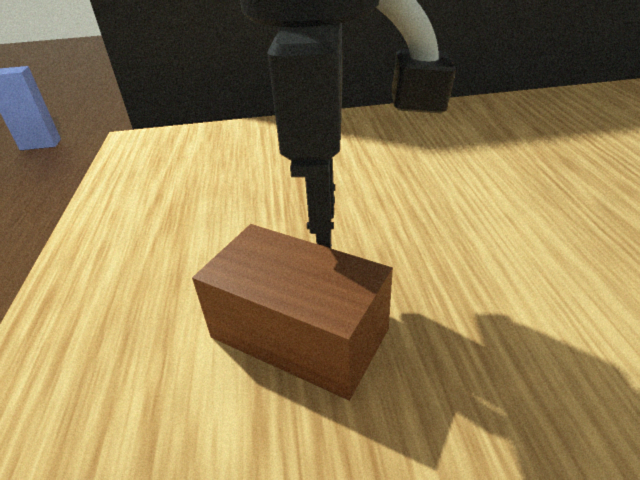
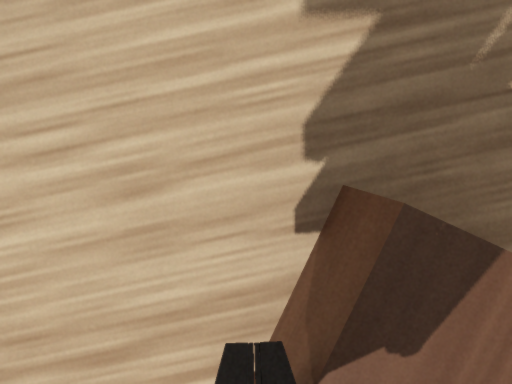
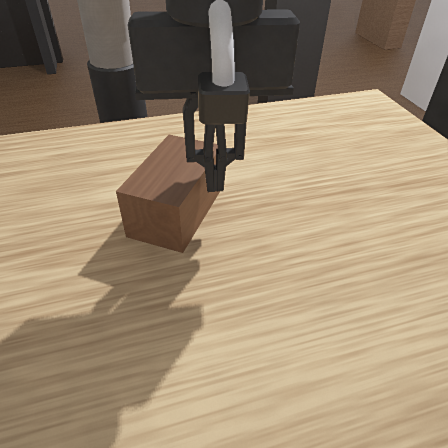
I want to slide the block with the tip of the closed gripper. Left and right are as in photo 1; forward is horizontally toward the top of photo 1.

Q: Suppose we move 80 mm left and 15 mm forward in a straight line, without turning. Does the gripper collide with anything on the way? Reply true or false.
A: true
